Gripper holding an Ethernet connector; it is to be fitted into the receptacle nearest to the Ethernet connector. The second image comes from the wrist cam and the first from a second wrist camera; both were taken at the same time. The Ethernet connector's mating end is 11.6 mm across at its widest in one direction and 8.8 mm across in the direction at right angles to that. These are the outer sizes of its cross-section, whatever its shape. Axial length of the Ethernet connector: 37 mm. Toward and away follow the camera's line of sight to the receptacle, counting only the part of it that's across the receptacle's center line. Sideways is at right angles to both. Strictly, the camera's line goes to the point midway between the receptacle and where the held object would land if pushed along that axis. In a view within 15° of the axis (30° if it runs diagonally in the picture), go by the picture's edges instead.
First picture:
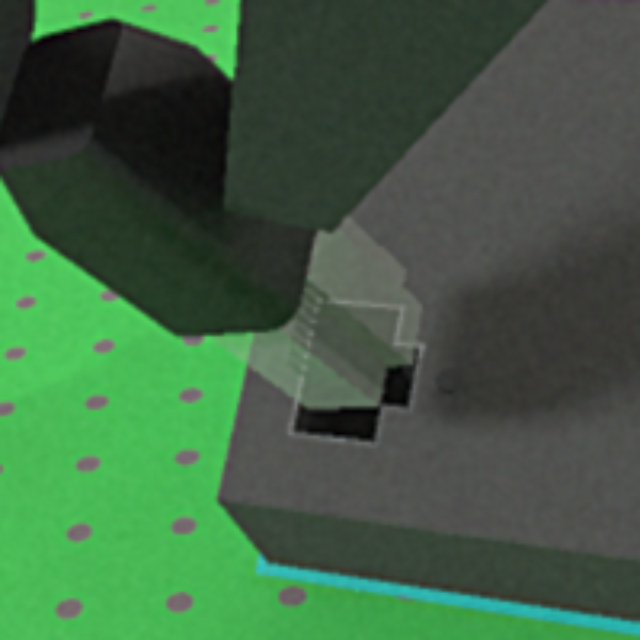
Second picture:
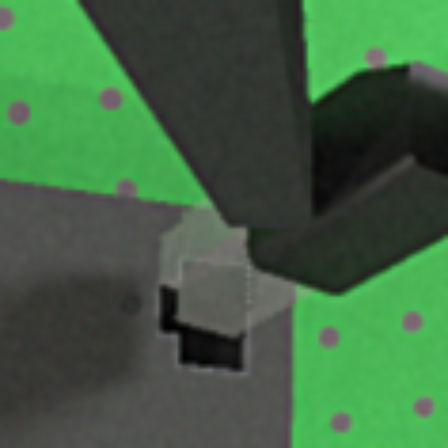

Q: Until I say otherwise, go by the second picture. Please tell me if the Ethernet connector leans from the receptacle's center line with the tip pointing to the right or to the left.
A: left
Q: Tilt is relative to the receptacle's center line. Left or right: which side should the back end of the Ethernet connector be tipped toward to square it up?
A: Left
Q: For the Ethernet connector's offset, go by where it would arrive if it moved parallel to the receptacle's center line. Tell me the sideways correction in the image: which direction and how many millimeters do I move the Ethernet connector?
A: Right, 2.5 mm
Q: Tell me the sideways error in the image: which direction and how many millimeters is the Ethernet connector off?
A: Left, 2.5 mm
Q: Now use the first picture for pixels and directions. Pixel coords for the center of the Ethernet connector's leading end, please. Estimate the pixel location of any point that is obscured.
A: (358, 340)
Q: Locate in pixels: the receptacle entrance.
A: (346, 370)
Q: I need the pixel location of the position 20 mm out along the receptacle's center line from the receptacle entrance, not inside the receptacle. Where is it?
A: (295, 264)
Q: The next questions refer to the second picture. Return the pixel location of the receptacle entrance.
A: (213, 315)
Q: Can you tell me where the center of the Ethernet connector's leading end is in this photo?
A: (206, 275)
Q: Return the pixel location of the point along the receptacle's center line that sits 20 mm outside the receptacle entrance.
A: (260, 228)
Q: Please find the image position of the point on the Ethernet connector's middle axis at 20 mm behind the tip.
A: (328, 200)
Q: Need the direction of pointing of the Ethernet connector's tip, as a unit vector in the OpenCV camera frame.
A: [-0.60, 0.28, 0.75]
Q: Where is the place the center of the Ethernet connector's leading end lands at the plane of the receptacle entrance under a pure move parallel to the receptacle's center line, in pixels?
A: (189, 308)
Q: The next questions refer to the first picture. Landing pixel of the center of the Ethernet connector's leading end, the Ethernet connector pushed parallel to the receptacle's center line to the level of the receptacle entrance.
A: (375, 378)
